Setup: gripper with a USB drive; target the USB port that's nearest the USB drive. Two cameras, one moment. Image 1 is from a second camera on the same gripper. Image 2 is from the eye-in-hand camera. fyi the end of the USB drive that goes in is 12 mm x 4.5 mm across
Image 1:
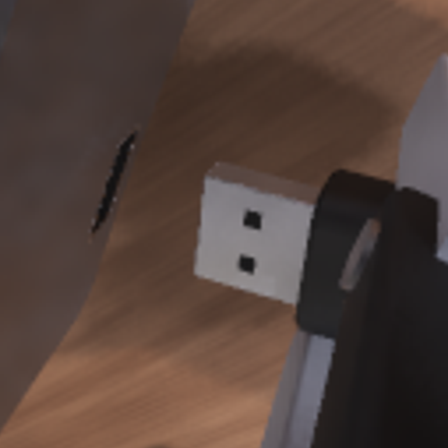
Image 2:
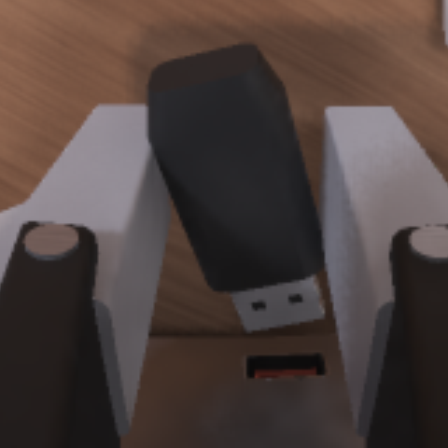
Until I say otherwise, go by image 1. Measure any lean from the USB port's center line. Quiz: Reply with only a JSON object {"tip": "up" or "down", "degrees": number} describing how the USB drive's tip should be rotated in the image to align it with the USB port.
{"tip": "up", "degrees": 9}
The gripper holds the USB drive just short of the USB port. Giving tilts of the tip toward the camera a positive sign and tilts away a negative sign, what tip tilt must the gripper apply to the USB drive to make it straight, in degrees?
+13°
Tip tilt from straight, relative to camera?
13° away from the camera.
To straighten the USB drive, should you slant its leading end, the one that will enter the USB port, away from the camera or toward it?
toward
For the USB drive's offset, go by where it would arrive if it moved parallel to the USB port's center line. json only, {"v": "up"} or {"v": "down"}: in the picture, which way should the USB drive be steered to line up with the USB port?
{"v": "down"}
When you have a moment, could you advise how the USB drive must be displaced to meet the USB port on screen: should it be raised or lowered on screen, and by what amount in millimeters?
Lowered, 1 mm
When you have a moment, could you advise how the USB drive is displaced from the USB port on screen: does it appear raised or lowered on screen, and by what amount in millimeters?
Raised, 1 mm
